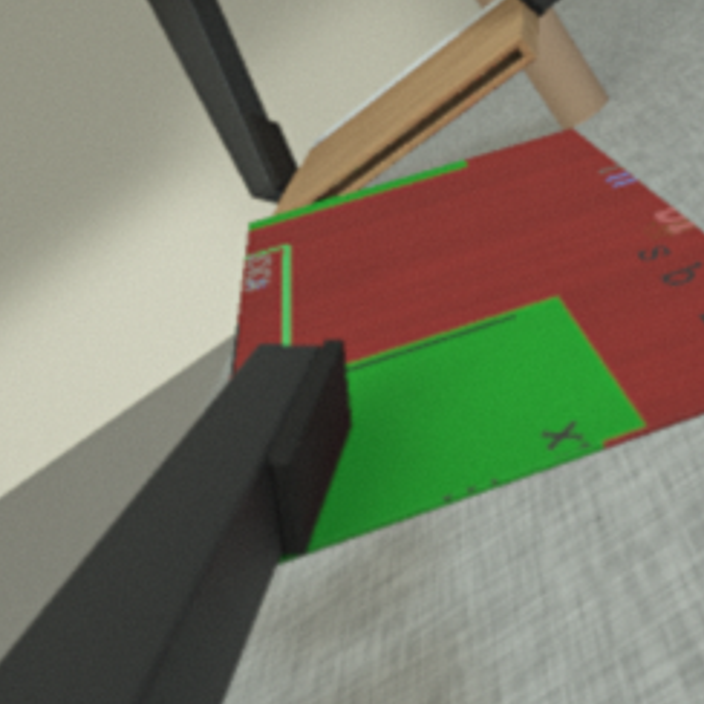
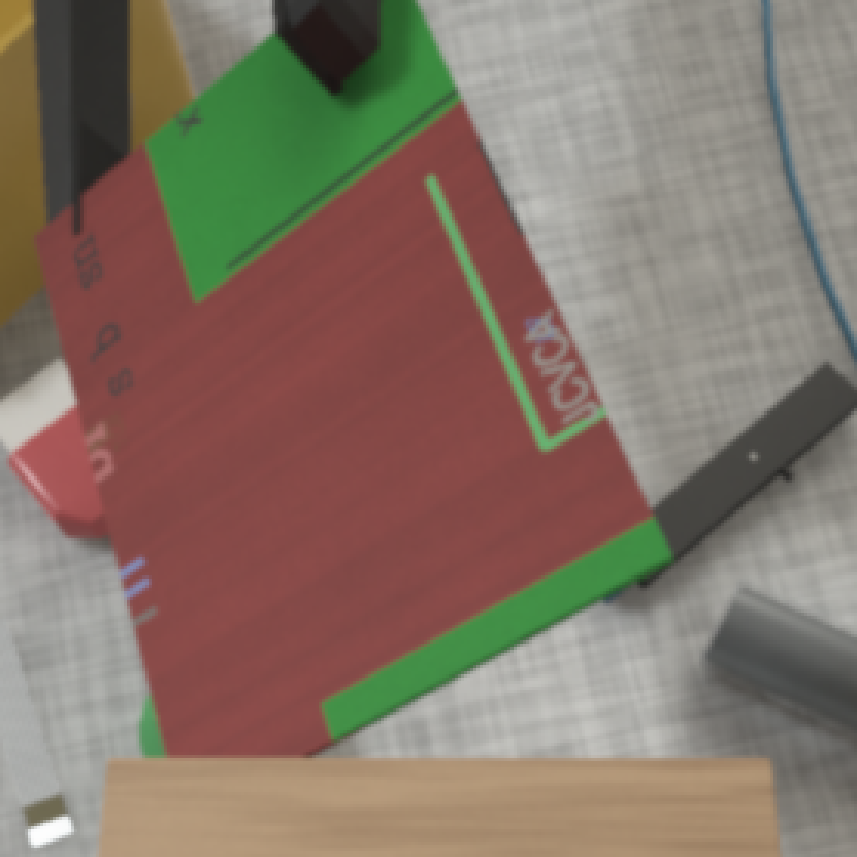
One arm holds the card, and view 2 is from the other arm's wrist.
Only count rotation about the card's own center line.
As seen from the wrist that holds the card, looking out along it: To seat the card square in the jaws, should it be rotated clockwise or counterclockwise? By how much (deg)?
14° clockwise
